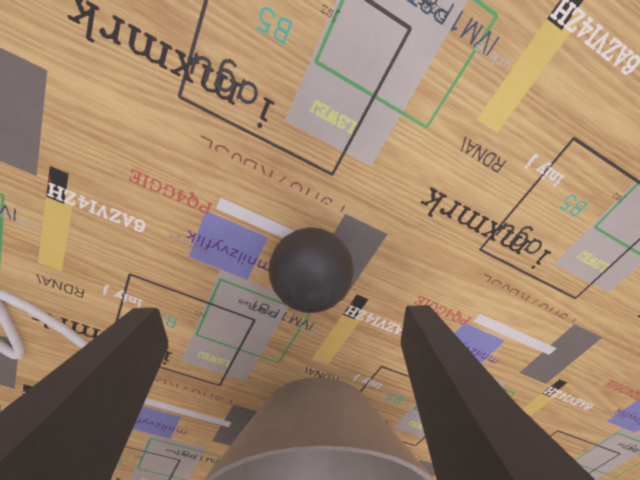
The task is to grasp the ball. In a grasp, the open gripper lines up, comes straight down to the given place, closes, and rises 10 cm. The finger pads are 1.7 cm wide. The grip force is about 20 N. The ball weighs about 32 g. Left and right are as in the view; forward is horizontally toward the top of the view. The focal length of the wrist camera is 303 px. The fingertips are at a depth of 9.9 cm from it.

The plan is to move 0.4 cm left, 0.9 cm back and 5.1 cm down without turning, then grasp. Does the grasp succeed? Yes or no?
No

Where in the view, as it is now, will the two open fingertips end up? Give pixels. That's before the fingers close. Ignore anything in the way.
(205, 267) and (364, 266)

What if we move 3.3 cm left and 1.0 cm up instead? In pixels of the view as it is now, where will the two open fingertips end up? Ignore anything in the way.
(33, 352) and (300, 349)

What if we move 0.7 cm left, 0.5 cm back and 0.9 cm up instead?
(133, 358) and (386, 355)

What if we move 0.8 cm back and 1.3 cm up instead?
(151, 375) and (410, 371)

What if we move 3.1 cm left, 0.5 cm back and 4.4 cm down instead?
(142, 268) and (310, 267)

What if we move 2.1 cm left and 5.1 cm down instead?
(166, 251) and (331, 250)

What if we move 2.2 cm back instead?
(178, 372) and (395, 370)

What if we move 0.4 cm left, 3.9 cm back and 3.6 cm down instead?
(206, 334) and (365, 332)

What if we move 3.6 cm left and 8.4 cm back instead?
(127, 471) and (301, 468)
